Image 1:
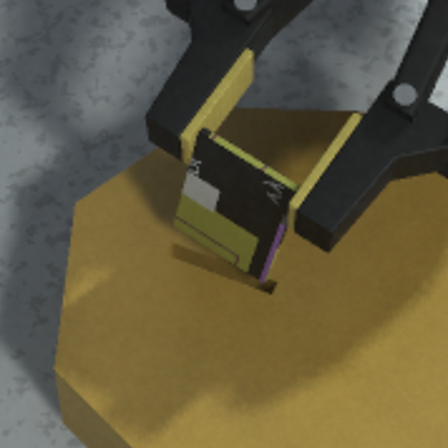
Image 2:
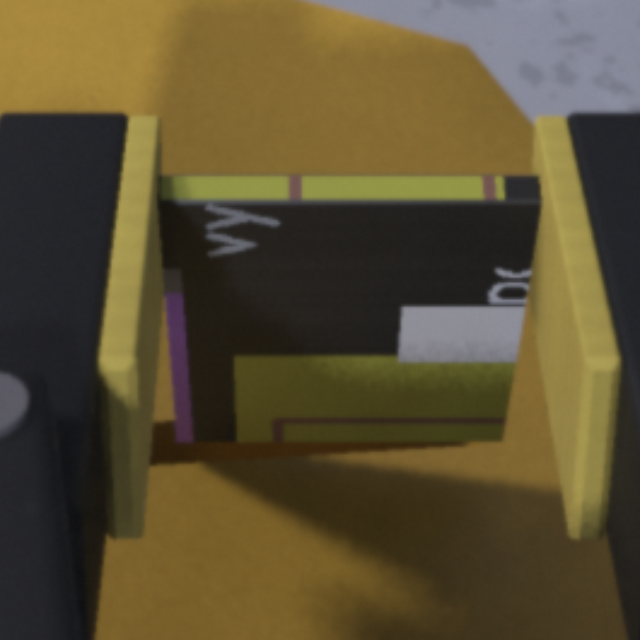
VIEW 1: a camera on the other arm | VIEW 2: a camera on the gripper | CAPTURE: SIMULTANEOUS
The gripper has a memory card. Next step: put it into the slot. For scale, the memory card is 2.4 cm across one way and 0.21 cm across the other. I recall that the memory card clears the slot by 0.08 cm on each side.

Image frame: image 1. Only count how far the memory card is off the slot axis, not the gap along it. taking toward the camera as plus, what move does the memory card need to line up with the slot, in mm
+2.0 mm

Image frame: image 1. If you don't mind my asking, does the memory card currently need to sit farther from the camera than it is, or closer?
closer

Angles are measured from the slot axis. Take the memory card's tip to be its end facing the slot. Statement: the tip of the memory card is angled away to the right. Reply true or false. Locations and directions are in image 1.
false

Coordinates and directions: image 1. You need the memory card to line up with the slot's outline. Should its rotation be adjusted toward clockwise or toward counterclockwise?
It should be adjusted toward counterclockwise.

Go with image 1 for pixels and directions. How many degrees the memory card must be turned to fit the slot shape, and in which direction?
9° counterclockwise
